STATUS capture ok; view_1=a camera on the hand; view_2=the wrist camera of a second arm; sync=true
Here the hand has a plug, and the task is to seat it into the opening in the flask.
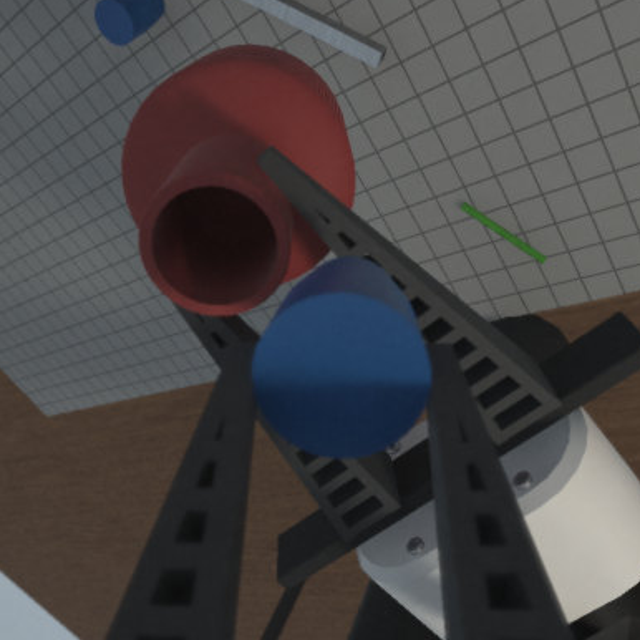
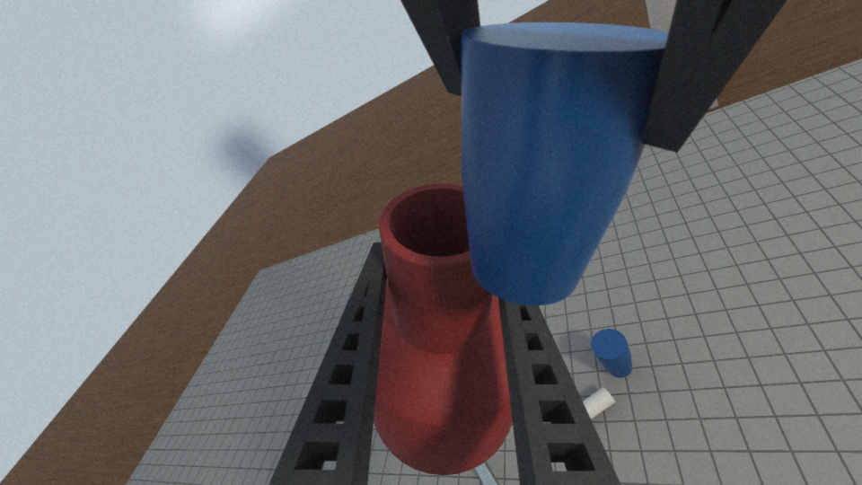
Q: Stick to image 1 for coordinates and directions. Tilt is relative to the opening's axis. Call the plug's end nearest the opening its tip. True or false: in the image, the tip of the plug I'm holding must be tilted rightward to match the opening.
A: False
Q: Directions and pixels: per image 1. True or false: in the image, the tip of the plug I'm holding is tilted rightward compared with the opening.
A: True
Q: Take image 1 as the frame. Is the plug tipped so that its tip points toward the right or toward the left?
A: Its tip points toward the right.
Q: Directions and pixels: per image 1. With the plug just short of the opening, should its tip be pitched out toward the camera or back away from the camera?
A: Out toward the camera
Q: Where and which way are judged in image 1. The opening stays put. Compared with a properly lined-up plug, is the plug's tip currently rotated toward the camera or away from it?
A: The tip is rotated 7° away from the camera.
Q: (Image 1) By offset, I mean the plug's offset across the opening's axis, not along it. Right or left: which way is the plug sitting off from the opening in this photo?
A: right
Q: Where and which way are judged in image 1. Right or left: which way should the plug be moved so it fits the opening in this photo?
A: left
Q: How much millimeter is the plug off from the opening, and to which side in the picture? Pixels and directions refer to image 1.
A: 29.2 mm to the right
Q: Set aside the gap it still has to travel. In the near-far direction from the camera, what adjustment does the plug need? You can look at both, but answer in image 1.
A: Move it nearer the camera.
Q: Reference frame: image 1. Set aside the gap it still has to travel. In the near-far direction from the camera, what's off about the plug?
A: It's too far from the camera.
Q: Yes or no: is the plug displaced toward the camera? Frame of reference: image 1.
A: No
